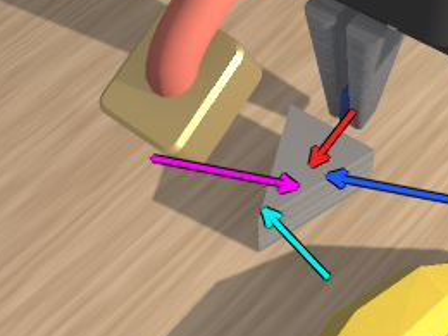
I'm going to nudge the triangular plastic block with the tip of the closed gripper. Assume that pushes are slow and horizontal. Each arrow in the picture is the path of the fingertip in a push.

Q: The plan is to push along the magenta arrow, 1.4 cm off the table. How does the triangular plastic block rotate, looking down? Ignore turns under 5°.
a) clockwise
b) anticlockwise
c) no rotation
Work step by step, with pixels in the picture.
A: The push goes from (154, 158) to (295, 186).
In the picture, it goes mostly right.
The center of mass is at (307, 173).
The push's line passes below the center of mass.
Pushing right, below the center of mass, turns it counterclockwise.
Answer: b
